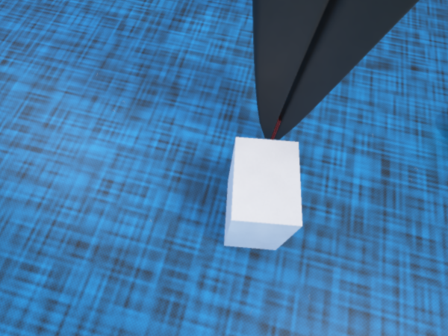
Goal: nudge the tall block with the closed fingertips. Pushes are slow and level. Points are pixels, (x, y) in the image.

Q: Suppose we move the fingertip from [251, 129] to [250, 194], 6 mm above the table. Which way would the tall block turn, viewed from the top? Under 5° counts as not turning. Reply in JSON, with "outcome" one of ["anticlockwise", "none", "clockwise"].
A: {"outcome": "none"}
